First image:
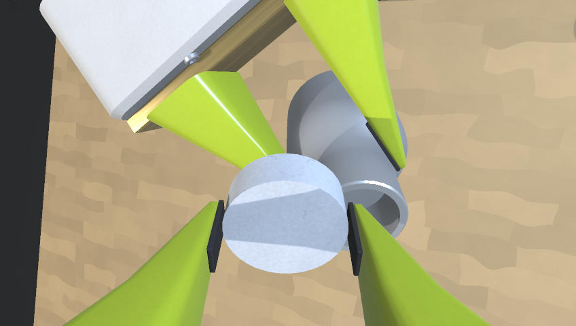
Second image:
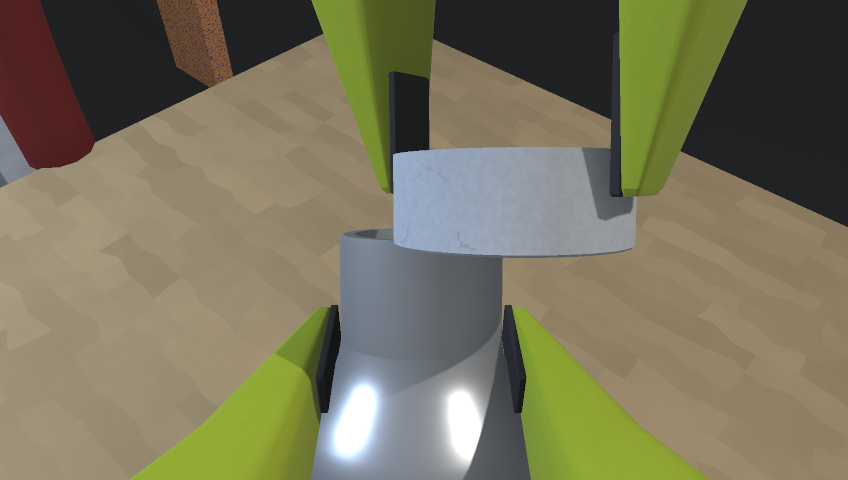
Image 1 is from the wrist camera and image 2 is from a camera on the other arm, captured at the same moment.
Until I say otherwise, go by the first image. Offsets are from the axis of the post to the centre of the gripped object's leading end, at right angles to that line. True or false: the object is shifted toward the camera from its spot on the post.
True
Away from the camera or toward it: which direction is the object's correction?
Away from the camera.
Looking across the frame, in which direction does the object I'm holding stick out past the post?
To the left.
